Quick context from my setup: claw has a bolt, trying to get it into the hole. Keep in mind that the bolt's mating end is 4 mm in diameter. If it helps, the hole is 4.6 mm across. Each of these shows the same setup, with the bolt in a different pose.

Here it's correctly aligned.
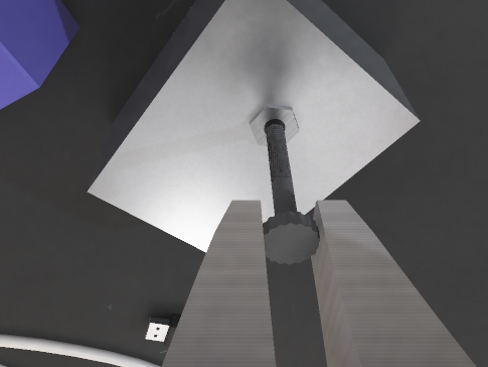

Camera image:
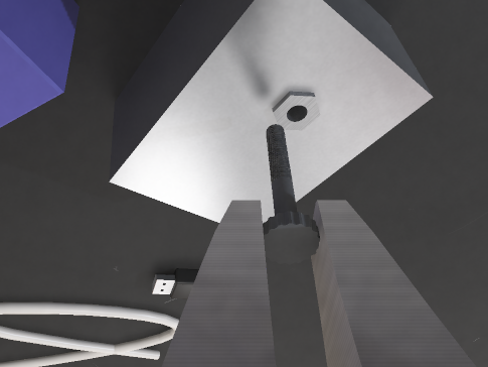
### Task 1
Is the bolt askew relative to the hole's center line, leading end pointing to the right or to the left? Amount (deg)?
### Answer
3 deg right
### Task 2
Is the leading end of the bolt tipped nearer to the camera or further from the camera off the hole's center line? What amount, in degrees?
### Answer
11 deg further
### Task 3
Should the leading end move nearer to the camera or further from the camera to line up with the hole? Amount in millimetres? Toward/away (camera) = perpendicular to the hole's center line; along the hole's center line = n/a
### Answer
1.8 mm further
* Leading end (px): (275, 131)
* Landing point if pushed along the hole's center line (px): (270, 115)
